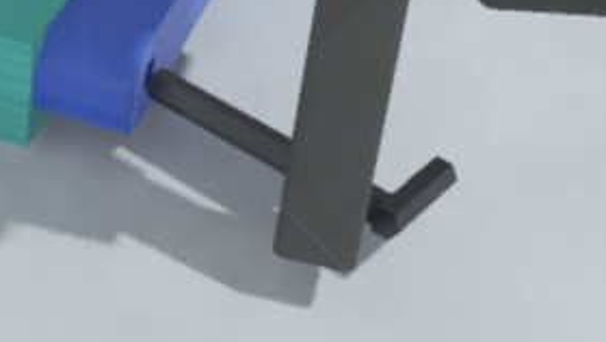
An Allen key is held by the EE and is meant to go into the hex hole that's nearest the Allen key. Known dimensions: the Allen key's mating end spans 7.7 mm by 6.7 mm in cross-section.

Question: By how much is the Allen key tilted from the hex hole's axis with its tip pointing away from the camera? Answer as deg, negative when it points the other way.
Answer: 15.2

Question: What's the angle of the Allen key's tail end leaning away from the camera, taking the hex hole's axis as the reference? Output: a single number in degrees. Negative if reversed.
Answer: -15.2

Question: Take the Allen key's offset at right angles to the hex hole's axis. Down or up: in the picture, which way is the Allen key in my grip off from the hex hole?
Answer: down

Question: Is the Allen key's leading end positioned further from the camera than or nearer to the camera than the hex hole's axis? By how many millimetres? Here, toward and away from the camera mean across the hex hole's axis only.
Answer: Hard to tell from this view: probably between 6 mm nearer and 5 mm further. I'd look again from closer, or from another side.

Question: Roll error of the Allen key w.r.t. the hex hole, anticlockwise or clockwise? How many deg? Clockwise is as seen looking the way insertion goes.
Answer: Hard to tell from this view: probably between 19.0 degrees clockwise and 11.0 degrees anticlockwise. A closer look or another angle would help.

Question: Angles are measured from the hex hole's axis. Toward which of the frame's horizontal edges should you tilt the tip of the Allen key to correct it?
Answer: Toward the bottom edge

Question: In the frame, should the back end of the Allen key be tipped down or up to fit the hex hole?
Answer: up

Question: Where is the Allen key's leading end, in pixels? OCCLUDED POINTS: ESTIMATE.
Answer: (154, 81)

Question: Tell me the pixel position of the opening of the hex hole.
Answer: (149, 73)

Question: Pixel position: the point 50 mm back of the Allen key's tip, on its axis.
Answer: (343, 188)

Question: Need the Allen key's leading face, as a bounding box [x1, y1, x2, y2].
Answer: [145, 68, 162, 94]

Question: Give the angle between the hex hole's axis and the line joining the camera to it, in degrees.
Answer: 78.0 degrees

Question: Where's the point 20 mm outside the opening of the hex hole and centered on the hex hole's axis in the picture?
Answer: (233, 96)

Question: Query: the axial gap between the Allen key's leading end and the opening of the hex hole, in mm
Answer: 2 mm

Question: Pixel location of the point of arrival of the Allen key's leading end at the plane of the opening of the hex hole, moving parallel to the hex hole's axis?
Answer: (144, 78)

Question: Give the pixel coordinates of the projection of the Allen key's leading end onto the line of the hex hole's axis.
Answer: (158, 75)

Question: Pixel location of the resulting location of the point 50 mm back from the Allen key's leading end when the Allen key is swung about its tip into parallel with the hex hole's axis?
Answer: (373, 144)
